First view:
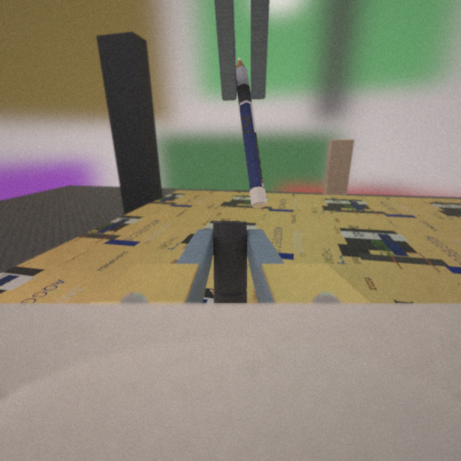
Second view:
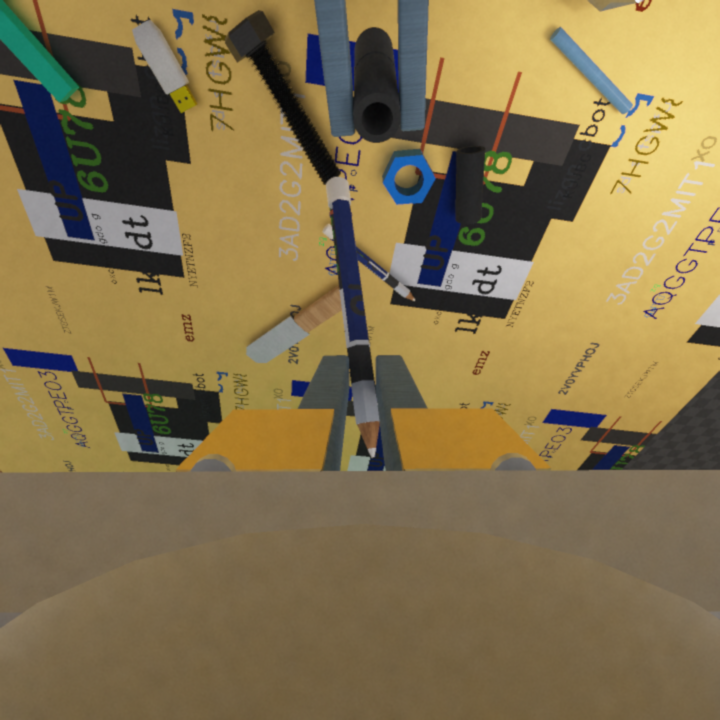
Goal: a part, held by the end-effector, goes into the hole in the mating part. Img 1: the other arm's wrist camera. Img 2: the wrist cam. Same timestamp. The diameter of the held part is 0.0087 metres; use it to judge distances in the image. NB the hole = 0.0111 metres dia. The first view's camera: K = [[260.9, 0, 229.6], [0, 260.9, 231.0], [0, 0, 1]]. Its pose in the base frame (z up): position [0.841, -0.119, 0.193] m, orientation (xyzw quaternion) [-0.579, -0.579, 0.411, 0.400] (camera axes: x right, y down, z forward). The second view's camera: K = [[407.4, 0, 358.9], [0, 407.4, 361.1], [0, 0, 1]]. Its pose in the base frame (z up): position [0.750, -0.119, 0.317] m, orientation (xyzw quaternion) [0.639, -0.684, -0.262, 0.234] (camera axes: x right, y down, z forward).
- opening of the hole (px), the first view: (229, 221)
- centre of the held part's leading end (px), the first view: (259, 206)
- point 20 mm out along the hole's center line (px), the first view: (229, 180)
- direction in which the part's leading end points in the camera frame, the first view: [0.10, 0.97, -0.24]
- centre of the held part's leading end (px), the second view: (336, 183)
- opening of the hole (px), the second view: (377, 119)
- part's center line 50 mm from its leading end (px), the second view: (352, 303)
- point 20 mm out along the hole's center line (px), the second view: (378, 149)
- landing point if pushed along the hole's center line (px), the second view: (337, 171)
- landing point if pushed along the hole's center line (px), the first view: (259, 219)
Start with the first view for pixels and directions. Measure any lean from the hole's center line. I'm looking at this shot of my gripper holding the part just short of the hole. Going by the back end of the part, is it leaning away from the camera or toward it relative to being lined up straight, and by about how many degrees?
Away from the camera, 19°
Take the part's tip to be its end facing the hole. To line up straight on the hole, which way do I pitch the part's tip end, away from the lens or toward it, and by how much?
Away from the lens, 19°
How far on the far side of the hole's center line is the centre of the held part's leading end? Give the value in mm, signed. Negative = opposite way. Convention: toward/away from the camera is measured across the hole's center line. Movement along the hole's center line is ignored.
+19
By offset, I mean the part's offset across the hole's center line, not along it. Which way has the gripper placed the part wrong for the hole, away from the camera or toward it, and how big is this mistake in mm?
Away from the camera, 19 mm.
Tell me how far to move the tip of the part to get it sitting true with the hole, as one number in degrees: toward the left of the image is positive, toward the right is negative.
7°
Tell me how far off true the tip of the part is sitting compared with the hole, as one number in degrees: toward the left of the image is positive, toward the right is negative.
-7°
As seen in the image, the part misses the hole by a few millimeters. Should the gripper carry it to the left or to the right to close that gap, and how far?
To the left, 15 mm
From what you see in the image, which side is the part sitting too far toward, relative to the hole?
The right
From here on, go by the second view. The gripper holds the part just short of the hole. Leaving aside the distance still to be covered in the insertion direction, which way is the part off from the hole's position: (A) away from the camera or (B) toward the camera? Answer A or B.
A
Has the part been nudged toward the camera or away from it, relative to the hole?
Away from it
